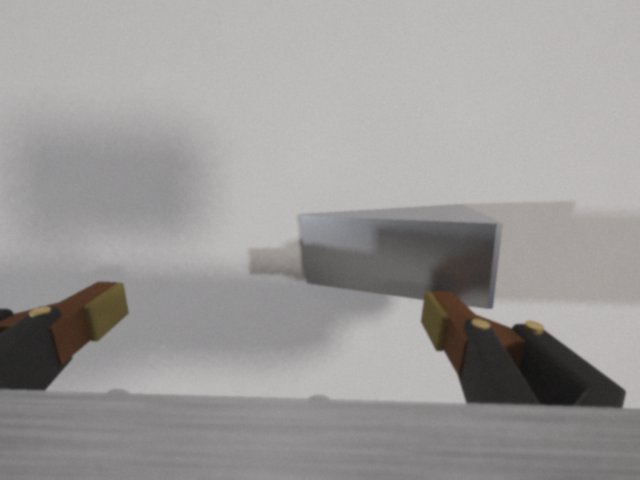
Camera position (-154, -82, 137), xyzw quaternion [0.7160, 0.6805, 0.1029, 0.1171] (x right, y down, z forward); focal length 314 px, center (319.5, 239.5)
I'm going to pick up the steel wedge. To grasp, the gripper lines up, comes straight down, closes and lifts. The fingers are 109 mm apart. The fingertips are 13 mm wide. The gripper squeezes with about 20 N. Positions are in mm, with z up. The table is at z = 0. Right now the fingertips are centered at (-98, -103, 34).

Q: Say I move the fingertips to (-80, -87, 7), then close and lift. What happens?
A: The fingers miss it, and close on air.

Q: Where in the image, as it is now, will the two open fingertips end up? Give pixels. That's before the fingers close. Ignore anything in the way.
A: (204, 301) and (437, 307)

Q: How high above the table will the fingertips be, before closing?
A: 7 mm
